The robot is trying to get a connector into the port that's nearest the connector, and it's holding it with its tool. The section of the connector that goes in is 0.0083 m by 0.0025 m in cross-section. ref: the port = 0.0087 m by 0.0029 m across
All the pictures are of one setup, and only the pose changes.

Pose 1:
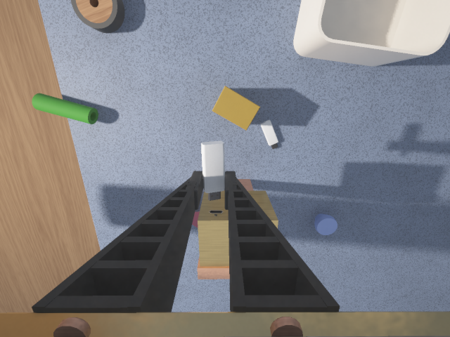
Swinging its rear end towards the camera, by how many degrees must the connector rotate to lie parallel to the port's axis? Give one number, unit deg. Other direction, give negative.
-2
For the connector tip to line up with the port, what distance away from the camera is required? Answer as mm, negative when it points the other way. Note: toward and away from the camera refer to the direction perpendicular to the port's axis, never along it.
2
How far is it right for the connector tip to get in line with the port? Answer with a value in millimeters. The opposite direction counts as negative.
1
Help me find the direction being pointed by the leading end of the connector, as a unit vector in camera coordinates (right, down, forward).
[0.01, 0.94, 0.35]
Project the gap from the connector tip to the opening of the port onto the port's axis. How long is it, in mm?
11 mm

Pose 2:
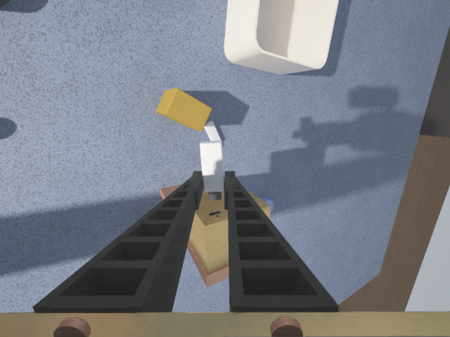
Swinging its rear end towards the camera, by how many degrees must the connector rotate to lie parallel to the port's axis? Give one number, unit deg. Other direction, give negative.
0
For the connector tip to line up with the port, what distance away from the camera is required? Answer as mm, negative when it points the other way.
2
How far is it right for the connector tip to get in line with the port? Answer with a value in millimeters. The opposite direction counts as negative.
-1
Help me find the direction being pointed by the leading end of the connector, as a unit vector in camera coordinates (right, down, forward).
[0.05, 0.95, 0.31]
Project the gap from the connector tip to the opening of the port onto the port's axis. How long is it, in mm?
12 mm

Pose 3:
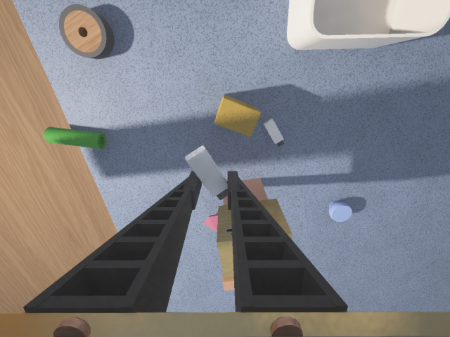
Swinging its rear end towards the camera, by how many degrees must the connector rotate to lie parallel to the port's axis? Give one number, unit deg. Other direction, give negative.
-10
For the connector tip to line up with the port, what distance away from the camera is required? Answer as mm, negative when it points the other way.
0
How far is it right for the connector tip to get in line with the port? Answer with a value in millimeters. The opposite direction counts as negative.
1
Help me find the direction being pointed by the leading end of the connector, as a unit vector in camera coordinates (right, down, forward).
[0.44, 0.74, 0.51]
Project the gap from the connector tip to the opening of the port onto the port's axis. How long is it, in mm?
29 mm

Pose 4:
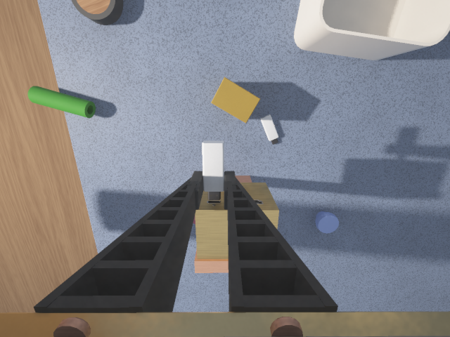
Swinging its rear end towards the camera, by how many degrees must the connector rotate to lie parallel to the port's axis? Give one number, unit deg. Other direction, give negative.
0
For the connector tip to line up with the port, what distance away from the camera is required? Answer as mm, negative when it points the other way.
0
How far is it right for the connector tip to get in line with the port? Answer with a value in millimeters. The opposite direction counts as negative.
0
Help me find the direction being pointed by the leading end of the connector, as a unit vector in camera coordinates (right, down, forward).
[-0.01, 0.95, 0.30]
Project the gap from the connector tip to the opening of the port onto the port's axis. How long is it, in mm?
2 mm

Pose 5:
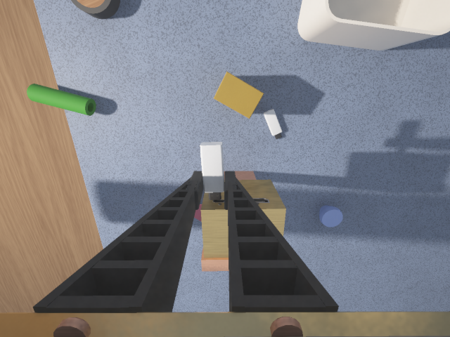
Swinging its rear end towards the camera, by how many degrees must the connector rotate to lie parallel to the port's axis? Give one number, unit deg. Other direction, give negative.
-3
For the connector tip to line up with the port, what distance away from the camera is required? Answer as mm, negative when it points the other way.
-2
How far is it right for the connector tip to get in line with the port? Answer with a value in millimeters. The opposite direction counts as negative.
3
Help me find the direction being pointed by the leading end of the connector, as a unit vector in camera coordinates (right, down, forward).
[0.03, 0.92, 0.38]
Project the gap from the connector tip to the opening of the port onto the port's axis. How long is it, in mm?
0 mm

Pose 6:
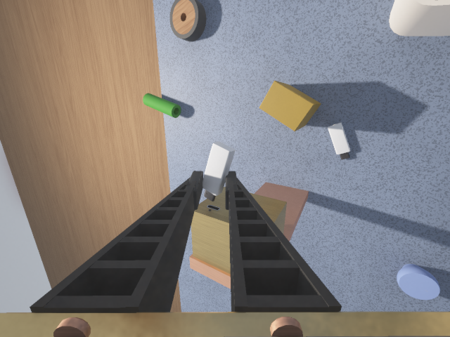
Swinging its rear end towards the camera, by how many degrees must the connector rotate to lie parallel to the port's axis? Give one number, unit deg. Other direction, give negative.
-9
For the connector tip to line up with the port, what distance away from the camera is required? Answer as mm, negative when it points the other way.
-2
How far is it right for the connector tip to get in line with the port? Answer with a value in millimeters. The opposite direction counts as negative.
3
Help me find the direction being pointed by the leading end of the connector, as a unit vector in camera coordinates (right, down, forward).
[-0.27, 0.87, 0.41]
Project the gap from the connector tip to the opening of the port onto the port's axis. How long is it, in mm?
6 mm

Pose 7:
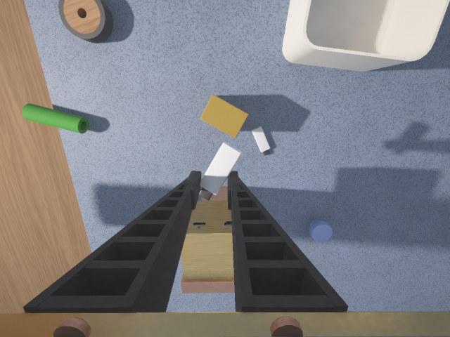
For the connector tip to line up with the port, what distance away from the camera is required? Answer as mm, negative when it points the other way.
-1
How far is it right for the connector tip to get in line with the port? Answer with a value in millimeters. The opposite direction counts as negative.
-4
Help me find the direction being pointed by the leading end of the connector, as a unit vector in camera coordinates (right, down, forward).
[-0.50, 0.83, 0.26]
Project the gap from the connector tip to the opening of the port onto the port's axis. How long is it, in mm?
19 mm

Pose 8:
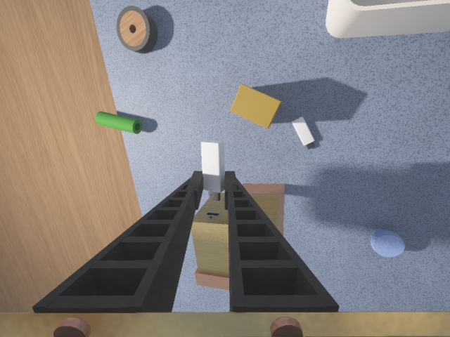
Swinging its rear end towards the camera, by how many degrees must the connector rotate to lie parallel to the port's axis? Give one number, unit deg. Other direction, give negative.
-2
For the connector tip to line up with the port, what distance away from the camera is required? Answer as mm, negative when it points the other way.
-5
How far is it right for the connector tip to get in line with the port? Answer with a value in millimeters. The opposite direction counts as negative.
-2
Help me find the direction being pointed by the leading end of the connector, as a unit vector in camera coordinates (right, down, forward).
[0.01, 0.96, 0.29]
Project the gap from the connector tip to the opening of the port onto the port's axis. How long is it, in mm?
8 mm
